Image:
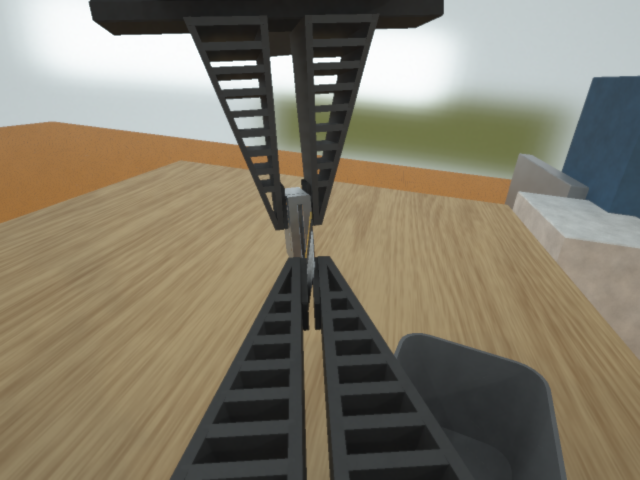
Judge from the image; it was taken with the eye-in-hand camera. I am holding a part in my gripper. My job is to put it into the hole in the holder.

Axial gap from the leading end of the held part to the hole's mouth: 20.4 mm
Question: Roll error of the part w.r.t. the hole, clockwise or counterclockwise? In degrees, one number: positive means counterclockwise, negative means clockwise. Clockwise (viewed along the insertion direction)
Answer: -7
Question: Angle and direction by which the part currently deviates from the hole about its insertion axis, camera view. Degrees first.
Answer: 7° clockwise
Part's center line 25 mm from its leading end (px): (310, 292)
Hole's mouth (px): (302, 233)
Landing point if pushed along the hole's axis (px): (297, 223)
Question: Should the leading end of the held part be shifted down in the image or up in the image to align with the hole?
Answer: Down
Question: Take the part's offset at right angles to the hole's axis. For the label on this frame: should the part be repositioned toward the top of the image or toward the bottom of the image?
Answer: Bottom
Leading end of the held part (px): (308, 236)
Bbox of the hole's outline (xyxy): [297, 204, 306, 260]
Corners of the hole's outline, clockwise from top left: (297, 205), (301, 204), (306, 259), (302, 260)
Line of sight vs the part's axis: 40°
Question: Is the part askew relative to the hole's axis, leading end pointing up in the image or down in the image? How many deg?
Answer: Up, 25°
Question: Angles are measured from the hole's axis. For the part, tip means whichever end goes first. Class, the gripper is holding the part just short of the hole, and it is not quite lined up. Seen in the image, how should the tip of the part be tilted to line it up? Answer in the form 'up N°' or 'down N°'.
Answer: down 25°
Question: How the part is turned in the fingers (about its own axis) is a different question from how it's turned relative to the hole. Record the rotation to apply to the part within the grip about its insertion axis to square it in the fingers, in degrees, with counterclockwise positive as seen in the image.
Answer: +7°
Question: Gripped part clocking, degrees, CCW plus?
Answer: -7°
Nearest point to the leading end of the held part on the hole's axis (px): (313, 247)
